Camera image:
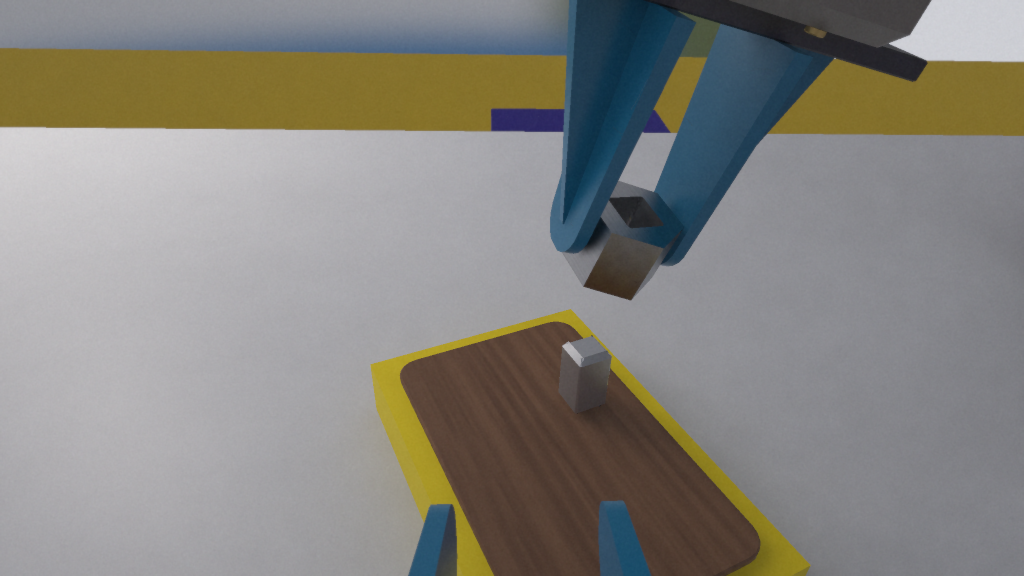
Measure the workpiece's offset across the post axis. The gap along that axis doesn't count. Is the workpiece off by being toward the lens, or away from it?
Away from the lens, 2.6 mm.
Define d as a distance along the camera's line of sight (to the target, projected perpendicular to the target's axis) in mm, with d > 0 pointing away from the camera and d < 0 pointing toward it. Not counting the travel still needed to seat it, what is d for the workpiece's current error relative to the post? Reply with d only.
2.6
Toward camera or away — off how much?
2.6 mm away from the camera.
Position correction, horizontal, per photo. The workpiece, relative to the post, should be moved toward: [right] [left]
Left
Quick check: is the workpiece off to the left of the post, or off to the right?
It's off to the right.
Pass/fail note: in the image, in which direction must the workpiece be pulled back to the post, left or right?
Left
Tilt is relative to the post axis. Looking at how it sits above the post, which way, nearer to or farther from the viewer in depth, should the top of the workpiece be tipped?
Away from the viewer
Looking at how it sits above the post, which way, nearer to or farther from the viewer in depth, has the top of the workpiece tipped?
Toward the viewer
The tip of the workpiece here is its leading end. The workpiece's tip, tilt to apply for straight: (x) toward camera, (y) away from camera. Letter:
x
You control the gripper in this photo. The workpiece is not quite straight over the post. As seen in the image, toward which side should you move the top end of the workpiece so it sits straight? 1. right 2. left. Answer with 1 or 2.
2
